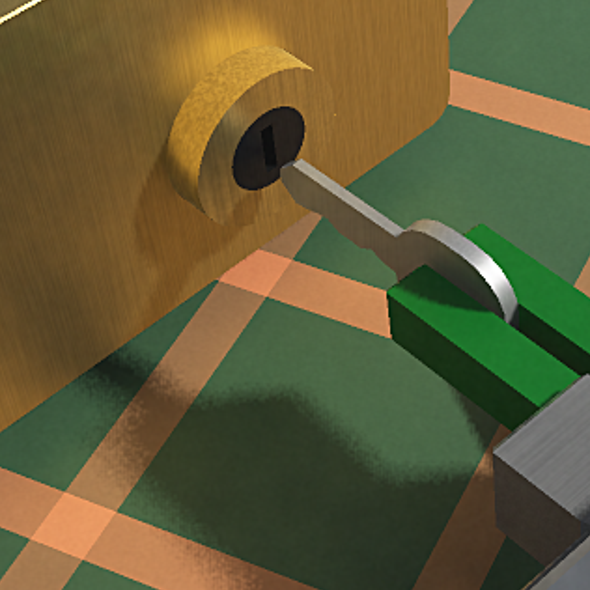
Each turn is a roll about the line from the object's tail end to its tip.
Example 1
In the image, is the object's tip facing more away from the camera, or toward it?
Away
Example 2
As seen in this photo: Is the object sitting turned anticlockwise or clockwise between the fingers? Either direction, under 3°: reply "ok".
ok
